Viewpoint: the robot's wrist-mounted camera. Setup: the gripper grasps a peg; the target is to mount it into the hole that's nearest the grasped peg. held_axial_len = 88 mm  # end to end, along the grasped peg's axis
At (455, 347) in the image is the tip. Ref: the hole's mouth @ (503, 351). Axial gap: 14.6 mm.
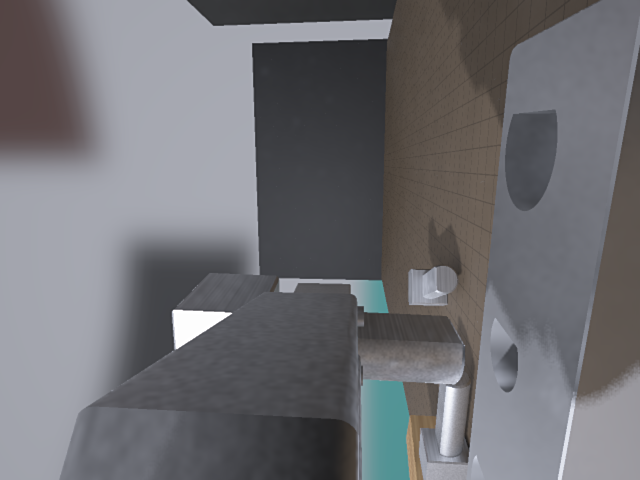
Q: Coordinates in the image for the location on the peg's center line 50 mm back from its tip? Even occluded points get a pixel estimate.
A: (305, 339)
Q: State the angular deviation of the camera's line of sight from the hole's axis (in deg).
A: 71°
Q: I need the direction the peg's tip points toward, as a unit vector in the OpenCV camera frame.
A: [1.00, 0.04, -0.05]
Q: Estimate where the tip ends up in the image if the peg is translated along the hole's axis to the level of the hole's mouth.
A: (500, 348)
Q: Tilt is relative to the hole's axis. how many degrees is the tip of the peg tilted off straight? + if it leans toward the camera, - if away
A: -3°
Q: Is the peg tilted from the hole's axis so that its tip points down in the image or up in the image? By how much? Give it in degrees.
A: Down, 1°
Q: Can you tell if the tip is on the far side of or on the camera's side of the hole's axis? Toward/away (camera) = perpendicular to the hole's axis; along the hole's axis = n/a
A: Far side
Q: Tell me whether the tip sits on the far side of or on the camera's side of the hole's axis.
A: Far side
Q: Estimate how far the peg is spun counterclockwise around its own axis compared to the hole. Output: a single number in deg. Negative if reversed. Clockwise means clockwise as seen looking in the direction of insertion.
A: 0
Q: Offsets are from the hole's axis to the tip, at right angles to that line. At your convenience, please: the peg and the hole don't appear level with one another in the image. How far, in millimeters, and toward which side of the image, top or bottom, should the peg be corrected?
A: Toward the bottom, 1.0 mm
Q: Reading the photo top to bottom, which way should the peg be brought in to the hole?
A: Toward the bottom
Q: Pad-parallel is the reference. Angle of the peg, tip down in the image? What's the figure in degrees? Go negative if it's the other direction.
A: 2
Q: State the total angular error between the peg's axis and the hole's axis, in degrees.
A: 3°
